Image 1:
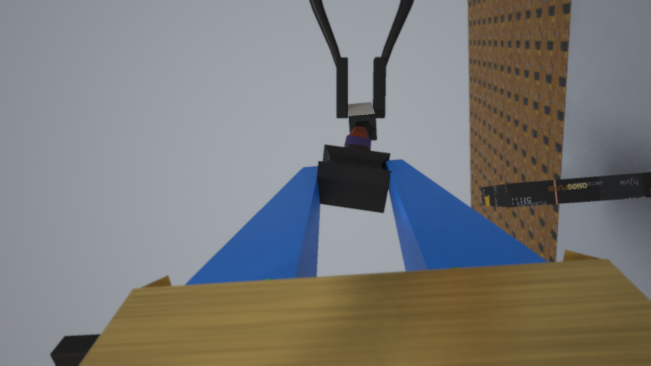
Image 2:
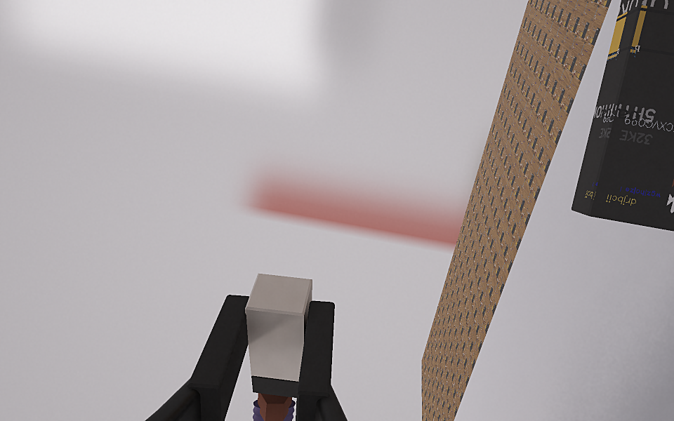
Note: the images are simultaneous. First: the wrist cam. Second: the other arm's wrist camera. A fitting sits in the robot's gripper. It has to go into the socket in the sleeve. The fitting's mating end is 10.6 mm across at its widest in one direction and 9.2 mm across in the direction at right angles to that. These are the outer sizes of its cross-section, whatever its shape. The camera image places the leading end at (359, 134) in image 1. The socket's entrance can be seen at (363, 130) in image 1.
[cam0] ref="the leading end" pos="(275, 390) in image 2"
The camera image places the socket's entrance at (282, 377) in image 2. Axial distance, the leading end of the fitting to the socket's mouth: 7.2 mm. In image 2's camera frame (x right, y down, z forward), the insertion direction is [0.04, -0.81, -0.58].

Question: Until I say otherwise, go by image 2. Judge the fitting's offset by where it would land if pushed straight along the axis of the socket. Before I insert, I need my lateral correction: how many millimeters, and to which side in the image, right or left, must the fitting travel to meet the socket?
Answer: 2.3 mm, right

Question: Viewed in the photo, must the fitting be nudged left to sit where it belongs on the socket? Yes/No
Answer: No

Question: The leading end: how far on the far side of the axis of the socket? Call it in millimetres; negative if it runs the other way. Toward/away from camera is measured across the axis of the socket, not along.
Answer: 0.5

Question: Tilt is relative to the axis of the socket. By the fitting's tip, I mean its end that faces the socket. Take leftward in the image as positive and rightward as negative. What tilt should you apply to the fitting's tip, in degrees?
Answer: 5.0°

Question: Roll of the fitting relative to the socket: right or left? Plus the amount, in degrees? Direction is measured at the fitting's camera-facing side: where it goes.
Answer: Right, 11.5°

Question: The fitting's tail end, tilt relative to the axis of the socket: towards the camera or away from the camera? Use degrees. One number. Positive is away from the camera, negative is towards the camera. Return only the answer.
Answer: 1.2
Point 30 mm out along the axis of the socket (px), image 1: (366, 149)
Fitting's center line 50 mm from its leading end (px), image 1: (353, 172)
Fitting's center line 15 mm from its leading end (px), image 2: (273, 418)
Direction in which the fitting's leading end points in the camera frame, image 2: [0.13, -0.80, -0.58]
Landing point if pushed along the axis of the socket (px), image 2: (275, 376)
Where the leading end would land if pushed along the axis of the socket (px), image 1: (358, 130)
